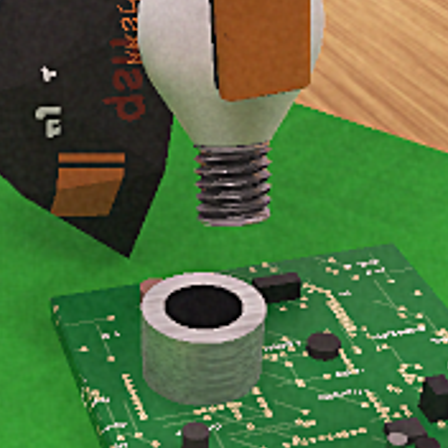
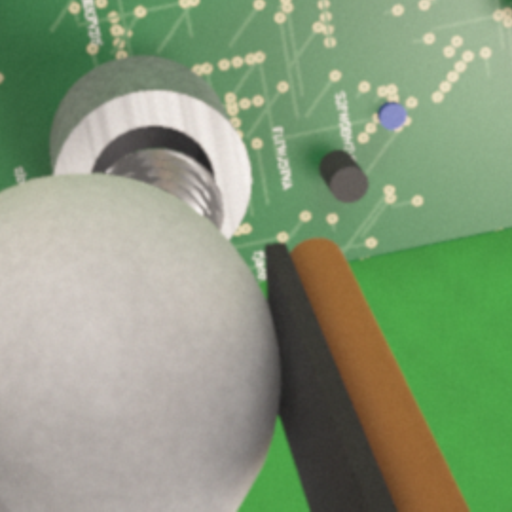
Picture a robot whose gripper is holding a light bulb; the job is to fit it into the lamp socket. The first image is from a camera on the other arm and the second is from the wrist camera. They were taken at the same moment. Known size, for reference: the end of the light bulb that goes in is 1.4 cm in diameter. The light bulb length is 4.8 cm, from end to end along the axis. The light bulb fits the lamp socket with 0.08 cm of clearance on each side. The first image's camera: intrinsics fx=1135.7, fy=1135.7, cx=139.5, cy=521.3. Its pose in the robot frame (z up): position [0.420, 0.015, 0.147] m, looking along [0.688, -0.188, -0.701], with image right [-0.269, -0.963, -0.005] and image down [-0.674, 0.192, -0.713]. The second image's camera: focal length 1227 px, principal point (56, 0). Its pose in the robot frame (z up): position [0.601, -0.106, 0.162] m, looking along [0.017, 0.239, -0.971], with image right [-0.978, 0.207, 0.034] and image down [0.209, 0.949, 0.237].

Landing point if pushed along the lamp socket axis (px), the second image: (144, 146)
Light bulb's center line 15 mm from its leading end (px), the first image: (232, 134)
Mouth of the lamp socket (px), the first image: (203, 306)
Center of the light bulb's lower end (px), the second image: (162, 205)
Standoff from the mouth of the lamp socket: 18 mm
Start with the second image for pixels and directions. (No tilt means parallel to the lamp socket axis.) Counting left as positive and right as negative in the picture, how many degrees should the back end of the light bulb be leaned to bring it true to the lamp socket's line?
-18°
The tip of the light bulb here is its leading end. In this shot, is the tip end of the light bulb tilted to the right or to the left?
It's tilted to the right.
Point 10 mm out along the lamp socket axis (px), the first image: (205, 261)
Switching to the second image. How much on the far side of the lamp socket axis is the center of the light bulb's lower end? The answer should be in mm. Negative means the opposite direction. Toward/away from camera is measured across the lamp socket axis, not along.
-5
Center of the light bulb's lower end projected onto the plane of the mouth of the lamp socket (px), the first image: (228, 302)
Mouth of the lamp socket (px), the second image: (152, 185)
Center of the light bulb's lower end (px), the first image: (233, 219)
